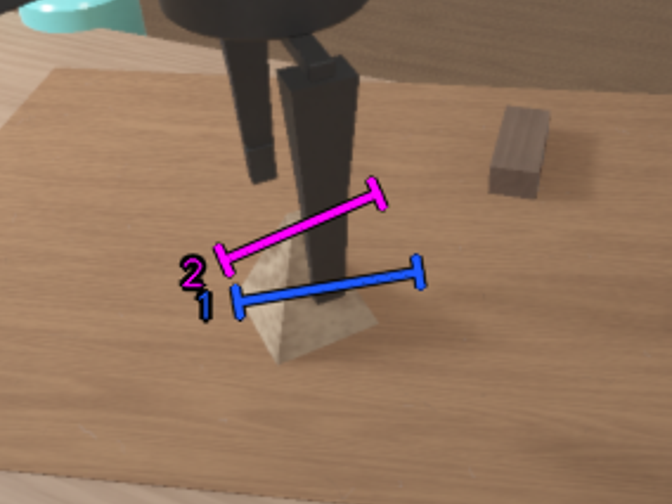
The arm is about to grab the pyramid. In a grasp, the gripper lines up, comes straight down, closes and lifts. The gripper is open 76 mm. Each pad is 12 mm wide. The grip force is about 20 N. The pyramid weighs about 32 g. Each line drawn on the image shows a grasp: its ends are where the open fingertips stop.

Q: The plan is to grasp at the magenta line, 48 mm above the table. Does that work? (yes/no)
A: yes
